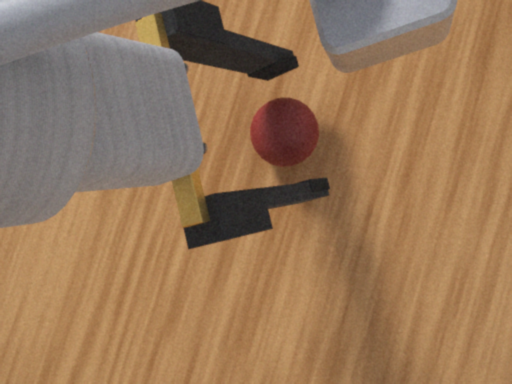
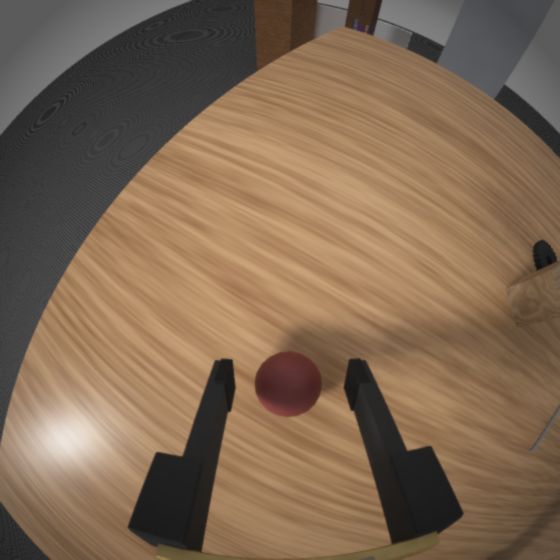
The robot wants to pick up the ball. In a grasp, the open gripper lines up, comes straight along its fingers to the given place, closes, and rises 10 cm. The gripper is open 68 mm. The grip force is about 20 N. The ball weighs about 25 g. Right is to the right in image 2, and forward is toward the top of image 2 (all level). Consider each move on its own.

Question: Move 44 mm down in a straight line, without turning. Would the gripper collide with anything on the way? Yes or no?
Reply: Yes

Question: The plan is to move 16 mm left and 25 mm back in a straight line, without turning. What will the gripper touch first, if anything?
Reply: Nothing

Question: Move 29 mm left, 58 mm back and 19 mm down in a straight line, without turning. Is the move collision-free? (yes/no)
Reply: yes
